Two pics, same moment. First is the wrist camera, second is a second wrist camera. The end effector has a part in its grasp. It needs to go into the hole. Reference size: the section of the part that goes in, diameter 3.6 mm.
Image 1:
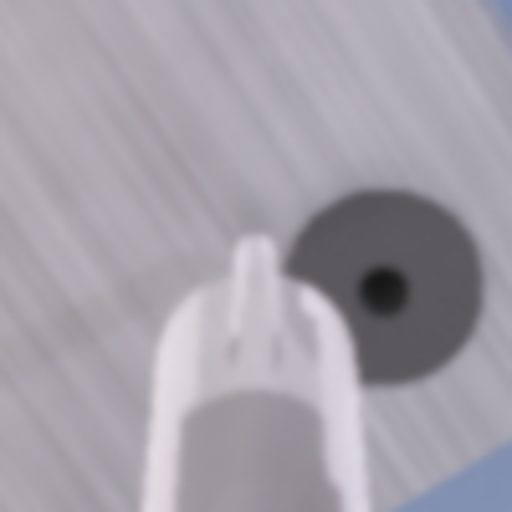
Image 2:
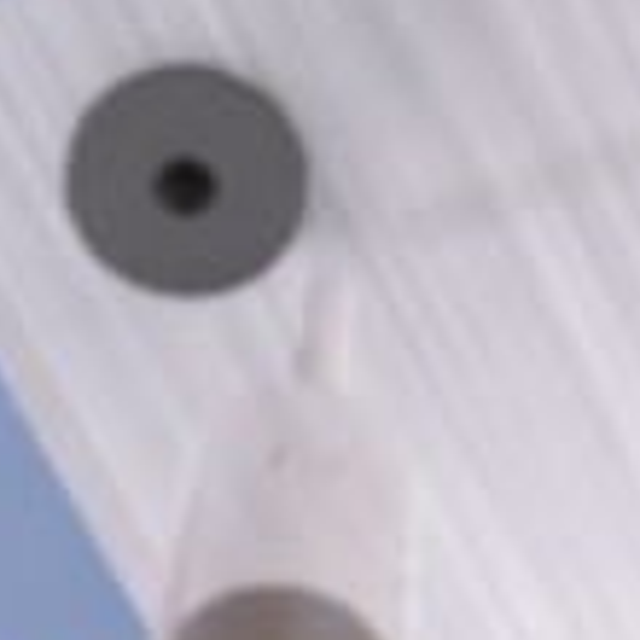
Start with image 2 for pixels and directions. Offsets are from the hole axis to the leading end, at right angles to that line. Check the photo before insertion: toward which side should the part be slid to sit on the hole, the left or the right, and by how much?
The left, 10 mm

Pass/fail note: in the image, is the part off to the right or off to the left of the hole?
Off to the right

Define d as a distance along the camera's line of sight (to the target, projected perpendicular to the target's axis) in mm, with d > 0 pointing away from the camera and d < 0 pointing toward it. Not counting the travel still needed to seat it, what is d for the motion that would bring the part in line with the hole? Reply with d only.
-3

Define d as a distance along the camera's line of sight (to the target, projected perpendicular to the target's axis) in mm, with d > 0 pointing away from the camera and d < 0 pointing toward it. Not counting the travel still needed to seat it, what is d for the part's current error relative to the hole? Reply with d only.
3
